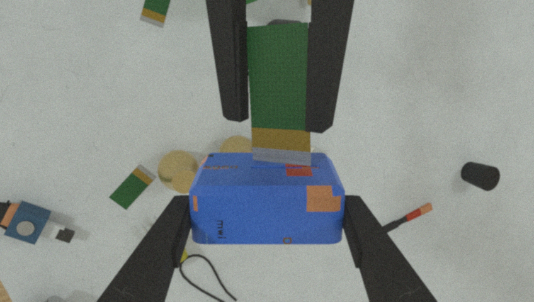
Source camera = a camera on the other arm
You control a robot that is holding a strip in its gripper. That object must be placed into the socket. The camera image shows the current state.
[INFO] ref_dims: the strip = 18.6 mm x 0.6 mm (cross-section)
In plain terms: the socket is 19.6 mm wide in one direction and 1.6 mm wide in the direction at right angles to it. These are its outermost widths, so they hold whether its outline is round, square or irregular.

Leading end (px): [280, 162]
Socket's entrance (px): [285, 166]
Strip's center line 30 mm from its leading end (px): [276, 57]
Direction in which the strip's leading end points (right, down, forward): [0.04, 0.97, 0.24]
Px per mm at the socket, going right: 3.5
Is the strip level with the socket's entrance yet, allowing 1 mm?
Yes
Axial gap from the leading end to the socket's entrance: 0.9 mm
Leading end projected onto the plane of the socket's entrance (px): [280, 165]
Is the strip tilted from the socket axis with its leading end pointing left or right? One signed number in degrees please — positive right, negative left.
3
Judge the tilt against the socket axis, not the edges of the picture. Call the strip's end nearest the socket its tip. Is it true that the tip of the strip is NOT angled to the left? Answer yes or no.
yes
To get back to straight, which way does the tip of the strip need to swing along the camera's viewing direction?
Away from the camera
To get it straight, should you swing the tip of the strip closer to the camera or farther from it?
farther
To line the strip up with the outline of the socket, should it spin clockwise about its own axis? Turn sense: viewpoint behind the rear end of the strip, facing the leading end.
No
